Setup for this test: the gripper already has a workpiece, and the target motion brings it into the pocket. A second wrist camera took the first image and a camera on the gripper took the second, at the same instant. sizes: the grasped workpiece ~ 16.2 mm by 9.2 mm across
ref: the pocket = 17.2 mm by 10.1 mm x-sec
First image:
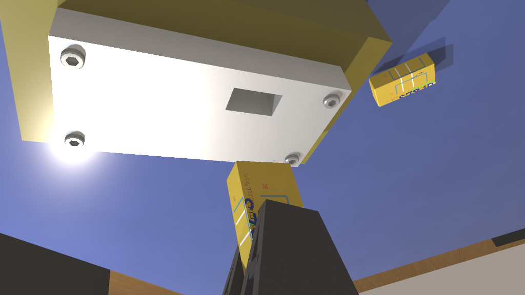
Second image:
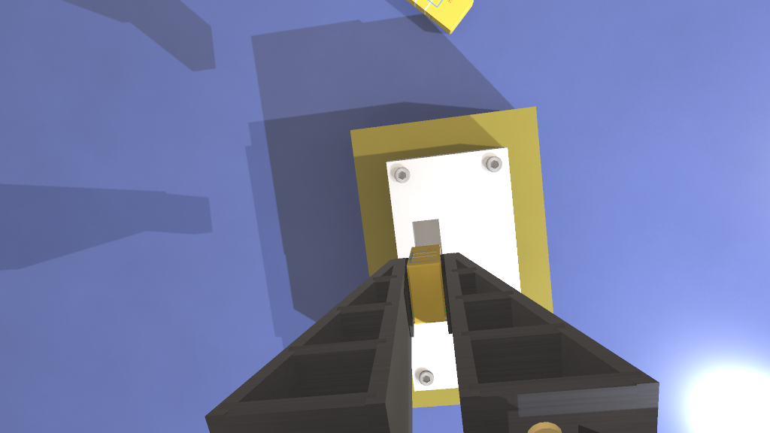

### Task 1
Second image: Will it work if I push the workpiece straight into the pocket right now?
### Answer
Not yet. Tilt the workpiece's tail end 2° down in the image, pivoting on its leading end. Shift the workpiece 3.6 mm up in the image. Then slide it straight in.
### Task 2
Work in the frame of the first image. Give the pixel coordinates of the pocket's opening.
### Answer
(253, 102)
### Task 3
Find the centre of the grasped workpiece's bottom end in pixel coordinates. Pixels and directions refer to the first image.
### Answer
(257, 170)
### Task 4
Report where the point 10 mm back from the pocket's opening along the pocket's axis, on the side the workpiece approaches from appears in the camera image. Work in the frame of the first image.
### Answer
(258, 124)
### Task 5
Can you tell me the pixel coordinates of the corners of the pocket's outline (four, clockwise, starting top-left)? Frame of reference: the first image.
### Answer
(234, 87), (282, 95), (271, 116), (225, 109)
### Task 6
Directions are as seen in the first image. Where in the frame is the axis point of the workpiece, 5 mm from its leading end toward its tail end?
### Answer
(261, 185)
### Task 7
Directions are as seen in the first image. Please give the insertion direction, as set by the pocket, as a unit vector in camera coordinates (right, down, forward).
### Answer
[-0.17, -0.78, 0.61]
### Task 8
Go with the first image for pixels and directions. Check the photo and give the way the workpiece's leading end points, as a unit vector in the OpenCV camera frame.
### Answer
[-0.21, -0.78, 0.59]
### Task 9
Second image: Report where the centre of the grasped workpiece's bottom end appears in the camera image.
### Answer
(428, 269)
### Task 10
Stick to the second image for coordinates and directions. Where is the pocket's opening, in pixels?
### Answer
(427, 242)
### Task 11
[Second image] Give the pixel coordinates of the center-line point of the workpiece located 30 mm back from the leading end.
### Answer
(427, 291)
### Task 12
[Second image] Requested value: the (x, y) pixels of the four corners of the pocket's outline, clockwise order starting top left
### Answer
(412, 221), (438, 218), (443, 262), (417, 265)
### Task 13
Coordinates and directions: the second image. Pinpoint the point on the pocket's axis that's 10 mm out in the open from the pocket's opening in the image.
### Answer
(427, 247)
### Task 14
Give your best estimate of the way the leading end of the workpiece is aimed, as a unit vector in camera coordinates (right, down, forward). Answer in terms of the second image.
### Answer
[0.09, -0.10, 0.99]
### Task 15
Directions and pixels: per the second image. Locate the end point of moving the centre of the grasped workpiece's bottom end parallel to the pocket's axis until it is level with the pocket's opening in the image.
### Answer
(428, 251)
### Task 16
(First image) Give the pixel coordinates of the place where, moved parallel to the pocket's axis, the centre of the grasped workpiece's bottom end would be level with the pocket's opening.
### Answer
(243, 101)
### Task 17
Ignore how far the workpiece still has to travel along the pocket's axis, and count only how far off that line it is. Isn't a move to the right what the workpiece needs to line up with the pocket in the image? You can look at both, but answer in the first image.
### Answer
Yes
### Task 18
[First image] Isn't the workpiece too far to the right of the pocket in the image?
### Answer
No
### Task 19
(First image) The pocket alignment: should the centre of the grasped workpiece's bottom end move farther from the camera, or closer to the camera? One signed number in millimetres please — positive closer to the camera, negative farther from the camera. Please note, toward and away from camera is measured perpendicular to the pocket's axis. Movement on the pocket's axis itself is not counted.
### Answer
-1.7
